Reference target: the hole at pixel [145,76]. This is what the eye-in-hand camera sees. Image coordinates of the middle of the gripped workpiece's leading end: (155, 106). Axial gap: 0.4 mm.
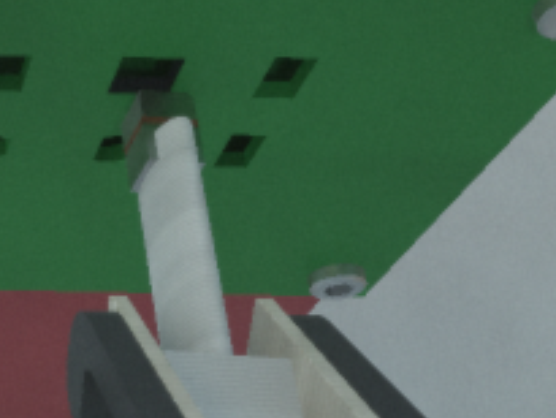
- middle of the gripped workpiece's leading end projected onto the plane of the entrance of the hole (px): (155, 102)
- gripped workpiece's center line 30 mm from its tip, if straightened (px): (196, 405)
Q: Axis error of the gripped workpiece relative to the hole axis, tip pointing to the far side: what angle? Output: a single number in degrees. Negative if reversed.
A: 4.9
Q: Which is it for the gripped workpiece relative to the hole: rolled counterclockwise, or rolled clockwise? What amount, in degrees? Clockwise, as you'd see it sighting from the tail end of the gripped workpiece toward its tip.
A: clockwise, 5.0°
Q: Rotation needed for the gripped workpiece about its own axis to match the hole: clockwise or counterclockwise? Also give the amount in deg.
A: counterclockwise, 5.0°
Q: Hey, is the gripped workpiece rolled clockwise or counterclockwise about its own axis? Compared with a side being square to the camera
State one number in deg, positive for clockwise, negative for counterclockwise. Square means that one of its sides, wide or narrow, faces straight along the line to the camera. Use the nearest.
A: 25.0
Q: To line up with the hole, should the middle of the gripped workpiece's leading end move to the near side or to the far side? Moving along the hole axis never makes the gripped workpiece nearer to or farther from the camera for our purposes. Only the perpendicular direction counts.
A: near side
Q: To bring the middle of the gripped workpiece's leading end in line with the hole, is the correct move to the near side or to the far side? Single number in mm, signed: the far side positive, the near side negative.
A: -5
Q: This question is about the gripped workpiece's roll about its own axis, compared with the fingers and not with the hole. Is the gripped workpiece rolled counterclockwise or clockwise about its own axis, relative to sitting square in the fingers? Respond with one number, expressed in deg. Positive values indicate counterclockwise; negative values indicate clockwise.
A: -5.0
